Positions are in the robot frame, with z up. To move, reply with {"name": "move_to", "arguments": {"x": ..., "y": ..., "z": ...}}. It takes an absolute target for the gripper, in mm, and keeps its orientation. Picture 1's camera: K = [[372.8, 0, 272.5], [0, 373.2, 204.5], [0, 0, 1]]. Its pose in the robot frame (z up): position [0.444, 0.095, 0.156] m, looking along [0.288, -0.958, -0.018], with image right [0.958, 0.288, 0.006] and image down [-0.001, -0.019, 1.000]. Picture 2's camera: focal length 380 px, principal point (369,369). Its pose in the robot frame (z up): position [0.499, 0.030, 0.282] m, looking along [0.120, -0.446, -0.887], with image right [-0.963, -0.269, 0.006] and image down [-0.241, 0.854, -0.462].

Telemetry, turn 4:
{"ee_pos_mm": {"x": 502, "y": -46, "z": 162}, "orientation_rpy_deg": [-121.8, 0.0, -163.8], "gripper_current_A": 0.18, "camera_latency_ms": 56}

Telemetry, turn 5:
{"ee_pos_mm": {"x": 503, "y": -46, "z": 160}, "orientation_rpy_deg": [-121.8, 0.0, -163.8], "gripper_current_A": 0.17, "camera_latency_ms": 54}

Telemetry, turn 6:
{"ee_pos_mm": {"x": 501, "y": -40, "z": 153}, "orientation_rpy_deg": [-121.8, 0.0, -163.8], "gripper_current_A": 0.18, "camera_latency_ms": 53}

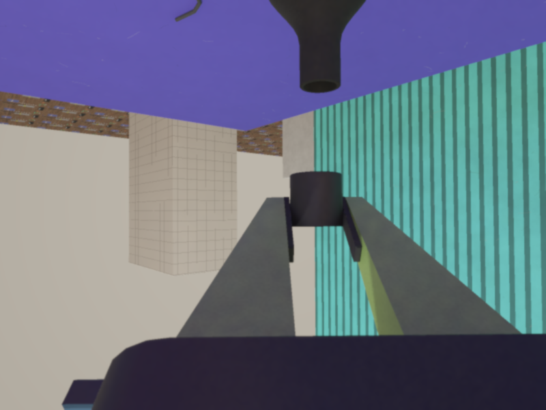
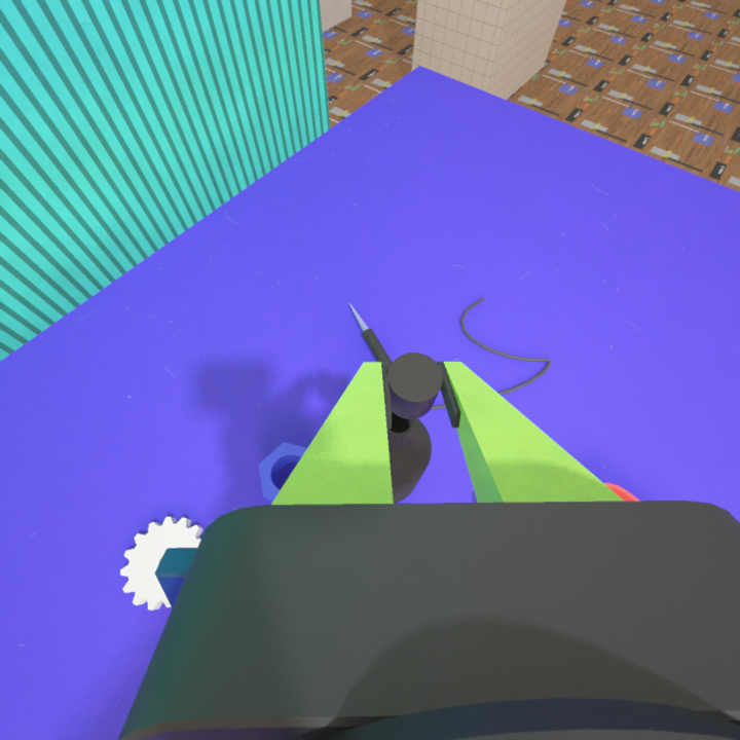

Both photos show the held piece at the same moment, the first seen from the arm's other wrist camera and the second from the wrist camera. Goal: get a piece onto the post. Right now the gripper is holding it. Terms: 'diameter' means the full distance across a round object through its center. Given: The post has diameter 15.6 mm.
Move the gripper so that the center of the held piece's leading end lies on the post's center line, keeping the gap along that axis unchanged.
{"name": "move_to", "arguments": {"x": 504, "y": -42, "z": 153}}
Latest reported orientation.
[-121.8, 0.0, -163.8]
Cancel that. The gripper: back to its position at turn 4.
{"name": "move_to", "arguments": {"x": 502, "y": -46, "z": 162}}
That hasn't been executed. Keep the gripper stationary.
{"name": "move_to", "arguments": {"x": 501, "y": -40, "z": 153}}
